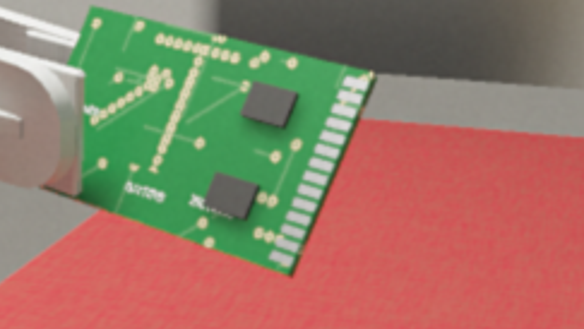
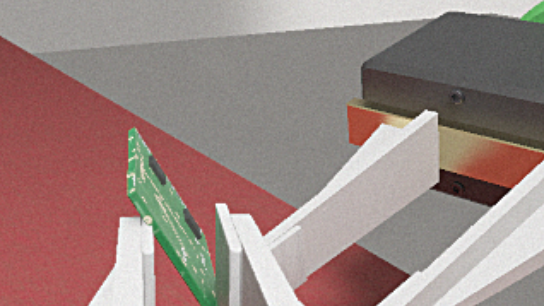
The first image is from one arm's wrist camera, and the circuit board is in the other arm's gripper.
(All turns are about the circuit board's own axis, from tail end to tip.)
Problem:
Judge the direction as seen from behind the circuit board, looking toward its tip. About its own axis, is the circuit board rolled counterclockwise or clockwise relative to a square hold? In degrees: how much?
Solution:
Counterclockwise, 31°

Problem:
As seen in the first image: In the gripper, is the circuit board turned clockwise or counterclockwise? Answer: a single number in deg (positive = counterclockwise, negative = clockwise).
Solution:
-31

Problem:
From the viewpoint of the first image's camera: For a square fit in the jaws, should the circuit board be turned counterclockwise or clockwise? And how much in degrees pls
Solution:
Counterclockwise, 31°

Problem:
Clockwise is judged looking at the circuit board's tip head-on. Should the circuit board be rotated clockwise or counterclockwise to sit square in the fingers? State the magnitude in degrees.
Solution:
Counterclockwise, 31°
